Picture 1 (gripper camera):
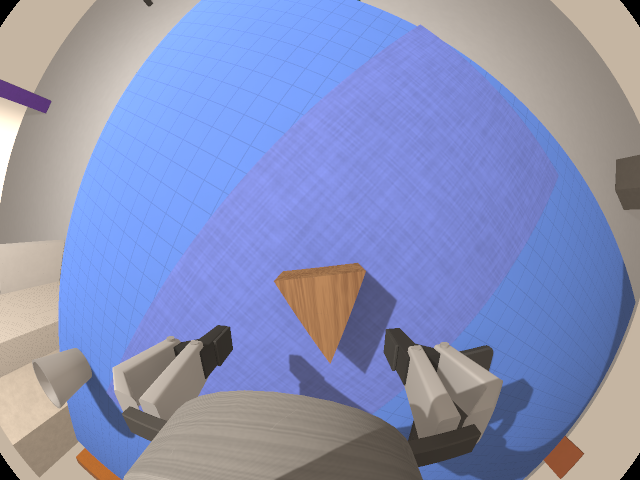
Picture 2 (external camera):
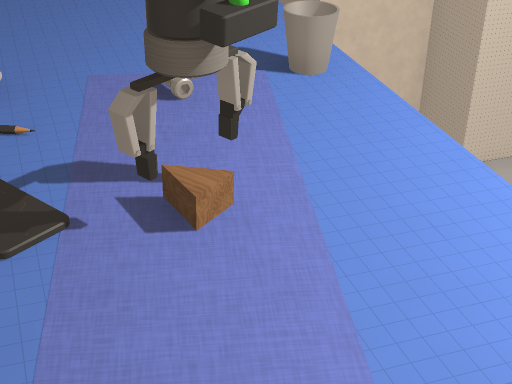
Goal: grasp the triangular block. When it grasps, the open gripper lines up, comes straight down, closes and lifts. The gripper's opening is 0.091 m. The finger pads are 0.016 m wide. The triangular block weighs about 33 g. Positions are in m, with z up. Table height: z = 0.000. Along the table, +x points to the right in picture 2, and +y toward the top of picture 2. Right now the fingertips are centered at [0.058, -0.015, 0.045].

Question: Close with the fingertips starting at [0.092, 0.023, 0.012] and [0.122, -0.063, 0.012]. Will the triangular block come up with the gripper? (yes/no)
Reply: no
